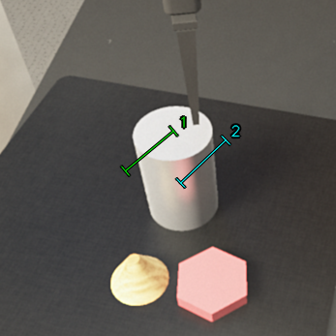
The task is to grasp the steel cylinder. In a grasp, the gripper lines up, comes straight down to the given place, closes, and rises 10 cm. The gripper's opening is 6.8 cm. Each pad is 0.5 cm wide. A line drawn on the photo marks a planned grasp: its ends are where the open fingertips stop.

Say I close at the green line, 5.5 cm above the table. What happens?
It slips out as the fingers close.
